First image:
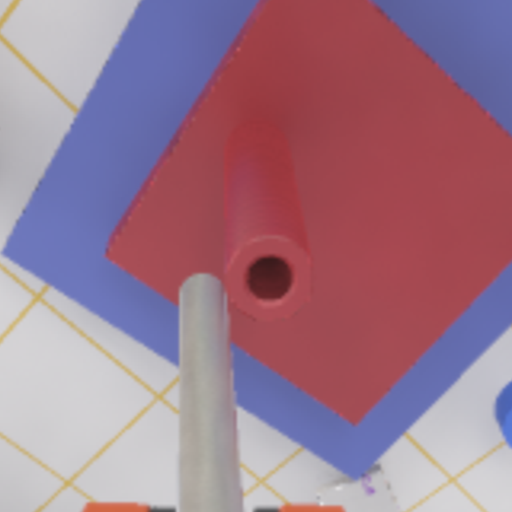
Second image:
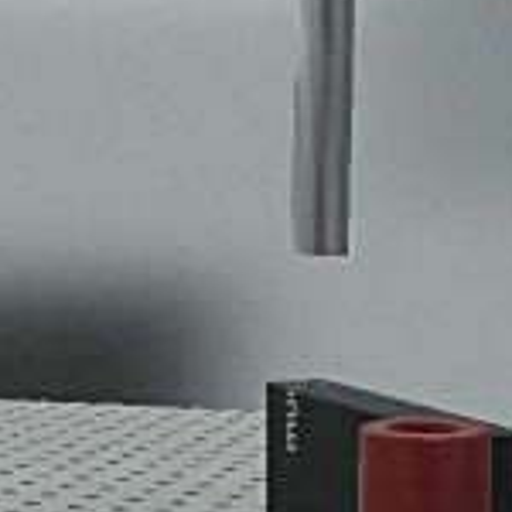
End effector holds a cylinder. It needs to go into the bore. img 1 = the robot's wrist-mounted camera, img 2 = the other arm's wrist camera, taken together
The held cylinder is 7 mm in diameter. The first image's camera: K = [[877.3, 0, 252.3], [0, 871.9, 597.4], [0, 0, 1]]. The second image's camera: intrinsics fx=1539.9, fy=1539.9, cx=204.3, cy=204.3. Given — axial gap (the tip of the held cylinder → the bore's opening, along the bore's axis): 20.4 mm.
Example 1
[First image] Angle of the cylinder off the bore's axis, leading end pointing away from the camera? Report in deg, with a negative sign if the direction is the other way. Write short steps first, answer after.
If it were straight, the cylinder would be seen about 24° from end-on
It's seen about 24° from end-on
Its rear end leans 24 - 24 = 0°
So: 0
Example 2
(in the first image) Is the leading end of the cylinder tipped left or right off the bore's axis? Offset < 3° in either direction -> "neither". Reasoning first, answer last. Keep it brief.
Leading end at (203, 296)
50 mm back along its center line: (210, 495)
If it were straight, that would be at (197, 492)
The difference has a component of 12.9 px right
At about 9.21 px/mm, that's 12.9 / 9.21 = 1.4 mm
Its rear end leans asin(1.4 / 50) = 2° that way, so its leading end points left
So: neither
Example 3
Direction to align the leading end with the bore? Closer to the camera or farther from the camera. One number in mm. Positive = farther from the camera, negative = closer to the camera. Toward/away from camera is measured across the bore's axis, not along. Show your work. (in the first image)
The first image: leading end at (203, 296), bore at (270, 281)
The second image: leading end at (318, 254), bore at (425, 427)
Let g be the gap along the axis, d the offset away from the first image's camera, and s the offset to the right in the first image
s ≈ -10.9 mm
In the first image it looks 1.0 mm out along the axis: 0.39 g + 0.92 d + 0.08 s = 1.0
In the second image it looks 20.3 mm out along the axis: 0.99 g - 0.14 d + 0.07 s = 20.3
Solving: g = 20.3 mm, d = -6.6 mm
So: +6.6
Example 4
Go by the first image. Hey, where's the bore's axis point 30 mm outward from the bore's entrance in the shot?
(279, 364)
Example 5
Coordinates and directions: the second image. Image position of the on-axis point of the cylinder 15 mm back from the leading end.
(322, 129)
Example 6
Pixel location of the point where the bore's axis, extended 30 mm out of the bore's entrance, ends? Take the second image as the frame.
(425, 173)
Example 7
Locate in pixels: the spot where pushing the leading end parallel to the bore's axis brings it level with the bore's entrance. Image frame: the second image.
(318, 423)
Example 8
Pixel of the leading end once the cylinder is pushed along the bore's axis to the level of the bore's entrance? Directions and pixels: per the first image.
(204, 244)
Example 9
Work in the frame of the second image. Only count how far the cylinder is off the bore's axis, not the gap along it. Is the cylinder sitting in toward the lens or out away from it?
out
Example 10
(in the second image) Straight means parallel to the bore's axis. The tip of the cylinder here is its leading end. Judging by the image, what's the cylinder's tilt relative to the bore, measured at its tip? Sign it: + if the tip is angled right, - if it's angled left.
-2°
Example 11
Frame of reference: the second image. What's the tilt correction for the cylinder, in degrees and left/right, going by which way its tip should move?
2° right
